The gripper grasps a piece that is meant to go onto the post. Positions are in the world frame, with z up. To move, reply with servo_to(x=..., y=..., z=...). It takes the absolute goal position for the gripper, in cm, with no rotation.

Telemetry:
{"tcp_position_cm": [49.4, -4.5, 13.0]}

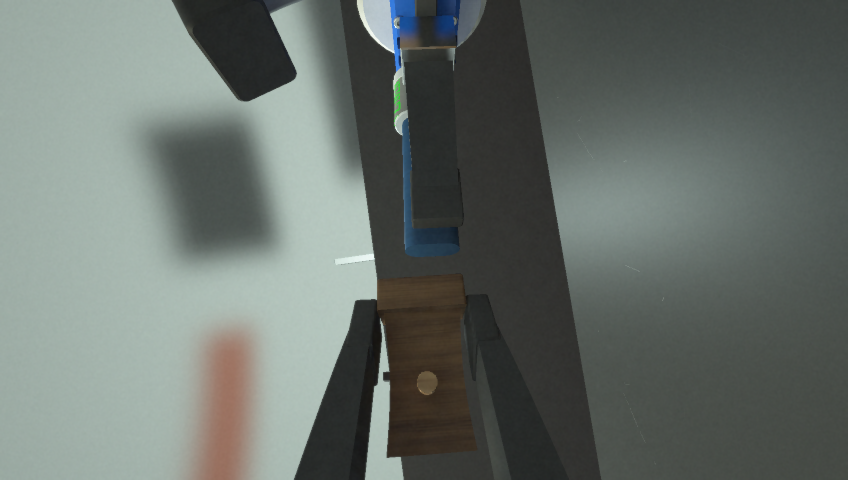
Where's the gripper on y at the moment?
-4.5 cm
